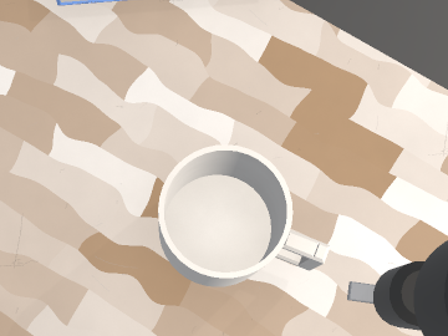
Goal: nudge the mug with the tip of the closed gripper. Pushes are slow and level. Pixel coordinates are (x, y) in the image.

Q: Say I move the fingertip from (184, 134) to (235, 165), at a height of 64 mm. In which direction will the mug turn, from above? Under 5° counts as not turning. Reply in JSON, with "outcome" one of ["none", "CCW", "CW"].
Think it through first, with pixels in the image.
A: In the image, it goes mostly right.
The center of mass is at (229, 225). Projected to the push's height, it's at (231, 221).
The push's line passes above the center of mass.
Pushing right, above the center of mass, turns it clockwise.
Answer: {"outcome": "CW"}
